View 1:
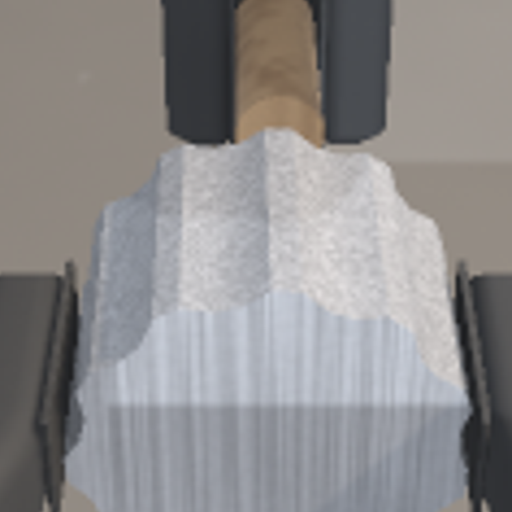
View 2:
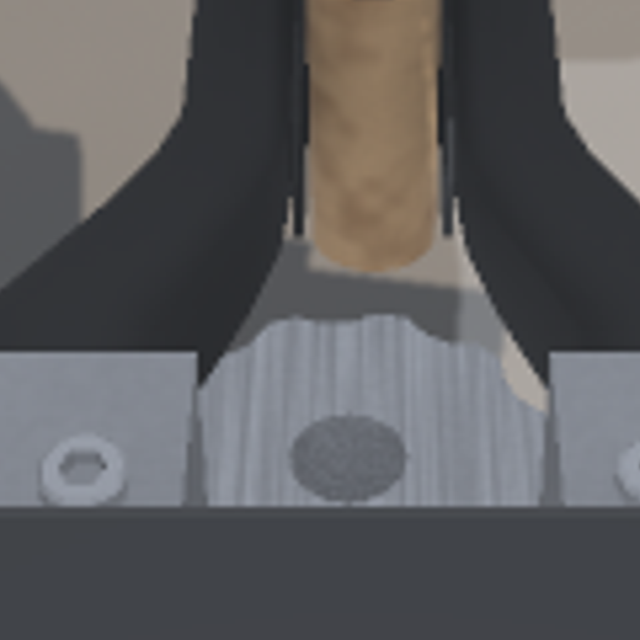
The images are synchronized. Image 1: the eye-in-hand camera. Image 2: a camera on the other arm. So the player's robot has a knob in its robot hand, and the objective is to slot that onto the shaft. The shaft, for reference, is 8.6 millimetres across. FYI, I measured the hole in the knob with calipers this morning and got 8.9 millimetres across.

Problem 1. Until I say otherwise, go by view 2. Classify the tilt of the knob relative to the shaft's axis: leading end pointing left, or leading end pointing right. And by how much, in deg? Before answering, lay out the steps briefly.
Leading end at (348, 457)
10 mm back along its center line: (349, 547)
If it were straight, that would be at (349, 549)
The difference has a component of 0.0 px left
At about 12.79 px/mm, that's 0.0 / 12.79 = 0.0 mm
Its tail end leans asin(0.0 / 10) = 0° that way
Answer: 0 degrees
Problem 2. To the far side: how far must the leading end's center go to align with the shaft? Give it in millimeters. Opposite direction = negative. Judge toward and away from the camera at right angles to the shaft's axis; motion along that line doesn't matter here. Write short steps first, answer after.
View 2: leading end at (348, 457), shaft at (373, 230)
View 1: leading end at (264, 285), shaft at (280, 135)
Let g be the gap along the axis, d the offset away from view 2's camera, and s the offset to the right in view 2
s ≈ -2.0 mm
In view 2 it looks 17.0 mm out along the axis: 0.77 g - 0.64 d - 0.01 s = 17.0
In view 1 it looks 12.9 mm out along the axis: 0.51 g + 0.86 d + 0.05 s = 12.9
Solving: g = 23.2 mm, d = 1.4 mm
Answer: -1.4
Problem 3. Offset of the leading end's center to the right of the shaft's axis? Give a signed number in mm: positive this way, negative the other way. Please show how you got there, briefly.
Leading end at (348, 457), shaft at (373, 230)
Gap along the axis ≈ 23.2 mm
Pushed straight on, it lands at (345, 218)
Its miss has a component of 28.3 px left
Scale that way ≈ 14.41 px/mm
Offset = 28.3 / 14.41 = 2.0 mm
Answer: -2.0
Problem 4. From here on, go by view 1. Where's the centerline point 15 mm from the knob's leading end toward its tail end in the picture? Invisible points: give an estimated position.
(268, 397)
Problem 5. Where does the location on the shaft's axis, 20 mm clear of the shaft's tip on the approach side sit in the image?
(286, 252)
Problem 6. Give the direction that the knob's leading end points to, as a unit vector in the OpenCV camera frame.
[-0.03, -0.61, 0.79]
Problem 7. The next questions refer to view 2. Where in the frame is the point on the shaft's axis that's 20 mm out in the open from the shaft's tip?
(374, 439)
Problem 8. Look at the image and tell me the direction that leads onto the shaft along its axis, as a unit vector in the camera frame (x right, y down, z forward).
[0.00, -0.85, -0.53]
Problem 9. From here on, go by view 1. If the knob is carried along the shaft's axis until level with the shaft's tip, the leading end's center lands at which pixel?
(260, 147)
